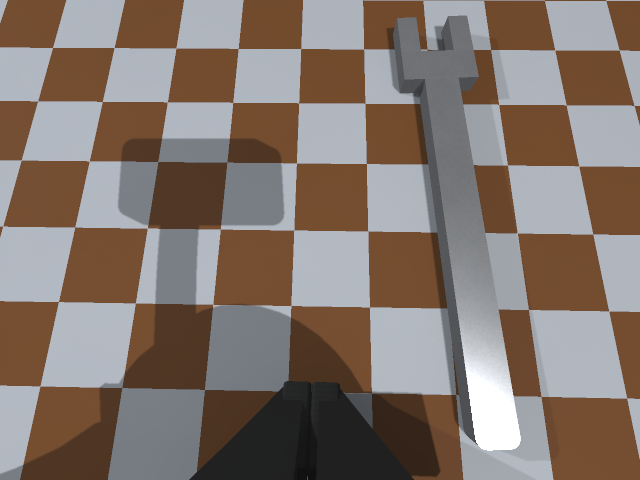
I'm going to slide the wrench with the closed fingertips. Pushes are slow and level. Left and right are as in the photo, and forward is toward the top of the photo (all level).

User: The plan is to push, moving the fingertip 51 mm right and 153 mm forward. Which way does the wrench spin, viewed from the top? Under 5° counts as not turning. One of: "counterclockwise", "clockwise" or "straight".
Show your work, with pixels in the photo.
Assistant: The push goes from (311, 392) to (423, 33).
In the photo, it goes mostly up.
The center of mass is at (452, 180).
The push's line passes left of the center of mass.
Pushing up, left of the center of mass, turns it clockwise.
Answer: clockwise
